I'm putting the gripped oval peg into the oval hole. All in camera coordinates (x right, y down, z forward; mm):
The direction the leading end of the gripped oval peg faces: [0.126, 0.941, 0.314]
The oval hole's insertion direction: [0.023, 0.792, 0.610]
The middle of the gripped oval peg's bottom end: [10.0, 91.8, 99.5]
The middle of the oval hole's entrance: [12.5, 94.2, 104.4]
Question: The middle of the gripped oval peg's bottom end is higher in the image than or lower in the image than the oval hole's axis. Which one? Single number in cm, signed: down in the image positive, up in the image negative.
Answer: 0.25
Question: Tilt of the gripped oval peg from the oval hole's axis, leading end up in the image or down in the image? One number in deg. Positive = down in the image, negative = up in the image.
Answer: 19
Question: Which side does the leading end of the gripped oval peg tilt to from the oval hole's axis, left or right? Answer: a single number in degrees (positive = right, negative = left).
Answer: 6
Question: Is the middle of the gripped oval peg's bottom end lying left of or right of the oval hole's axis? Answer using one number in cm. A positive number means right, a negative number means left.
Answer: -0.23
